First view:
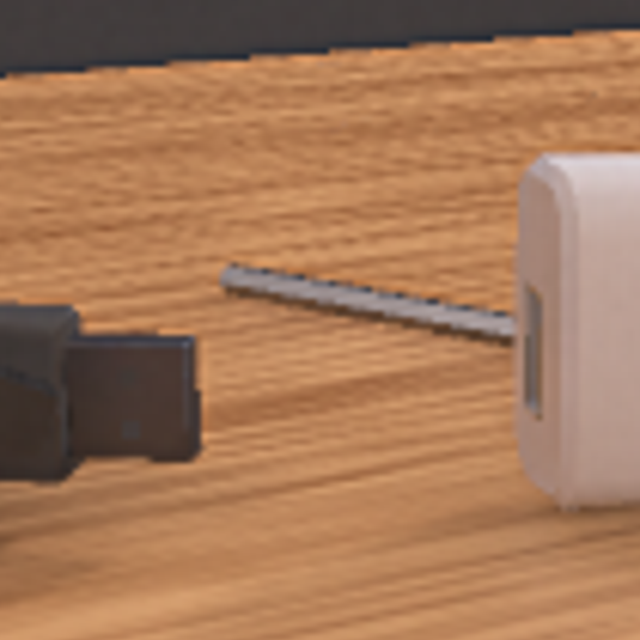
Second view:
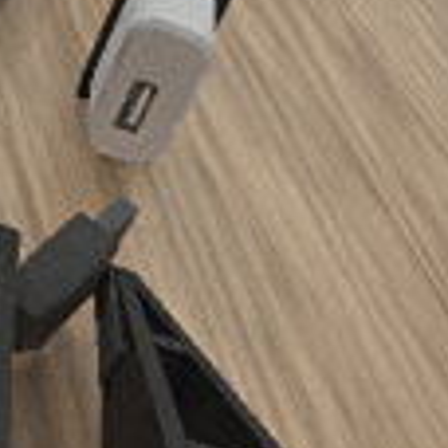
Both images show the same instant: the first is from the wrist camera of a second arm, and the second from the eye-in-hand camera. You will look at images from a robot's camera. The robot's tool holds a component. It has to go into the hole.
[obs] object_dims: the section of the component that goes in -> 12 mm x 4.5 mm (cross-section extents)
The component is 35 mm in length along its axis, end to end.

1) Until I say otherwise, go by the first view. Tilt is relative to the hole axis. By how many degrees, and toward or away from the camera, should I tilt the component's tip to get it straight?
25 degrees, away from the camera.
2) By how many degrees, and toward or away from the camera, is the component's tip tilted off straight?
25 degrees, toward the camera.
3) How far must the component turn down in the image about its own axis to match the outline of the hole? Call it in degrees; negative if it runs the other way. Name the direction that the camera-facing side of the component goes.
-1
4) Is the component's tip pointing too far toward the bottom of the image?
Yes
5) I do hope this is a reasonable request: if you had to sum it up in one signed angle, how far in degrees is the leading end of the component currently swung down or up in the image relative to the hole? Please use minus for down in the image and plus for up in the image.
-5°
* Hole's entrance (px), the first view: (534, 352)
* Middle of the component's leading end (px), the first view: (194, 399)
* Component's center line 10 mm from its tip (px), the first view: (92, 395)
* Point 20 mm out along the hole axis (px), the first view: (339, 361)
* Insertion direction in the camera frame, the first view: [0.90, -0.08, 0.42]
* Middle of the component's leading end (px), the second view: (118, 223)
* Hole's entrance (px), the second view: (135, 107)
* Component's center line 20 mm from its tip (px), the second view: (61, 277)
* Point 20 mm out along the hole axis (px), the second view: (128, 164)
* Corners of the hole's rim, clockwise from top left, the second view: (136, 78), (159, 87), (135, 134), (113, 125)
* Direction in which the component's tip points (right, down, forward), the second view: [0.52, -0.50, 0.69]
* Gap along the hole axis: 34.4 mm
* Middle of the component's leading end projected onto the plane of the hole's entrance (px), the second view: (131, 118)
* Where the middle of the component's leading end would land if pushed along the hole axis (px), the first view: (534, 381)
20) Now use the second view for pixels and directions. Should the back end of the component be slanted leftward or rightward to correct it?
It should be slanted rightward.
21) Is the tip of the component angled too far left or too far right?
Too far right
